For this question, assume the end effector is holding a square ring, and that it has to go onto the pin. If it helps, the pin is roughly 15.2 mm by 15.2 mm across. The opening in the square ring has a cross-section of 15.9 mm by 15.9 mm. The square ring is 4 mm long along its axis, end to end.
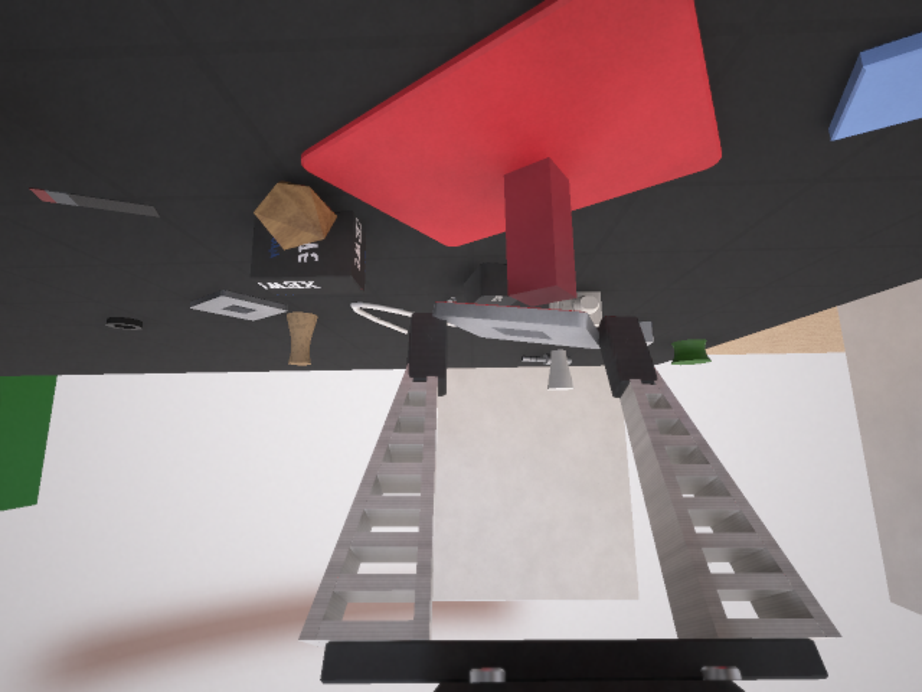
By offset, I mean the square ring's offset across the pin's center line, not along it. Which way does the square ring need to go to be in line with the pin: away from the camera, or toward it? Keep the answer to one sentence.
It needs to go toward the camera.
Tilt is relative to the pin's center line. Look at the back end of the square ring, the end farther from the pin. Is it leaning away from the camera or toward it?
Away
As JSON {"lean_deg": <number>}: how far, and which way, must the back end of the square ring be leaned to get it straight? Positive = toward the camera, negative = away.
{"lean_deg": 4}
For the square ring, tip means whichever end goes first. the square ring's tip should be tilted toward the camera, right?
no
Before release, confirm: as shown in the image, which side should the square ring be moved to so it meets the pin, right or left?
Right
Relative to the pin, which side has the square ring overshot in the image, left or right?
Left
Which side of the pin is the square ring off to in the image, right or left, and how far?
Left, 5.9 mm
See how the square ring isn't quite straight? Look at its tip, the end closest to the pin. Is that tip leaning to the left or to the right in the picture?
Right
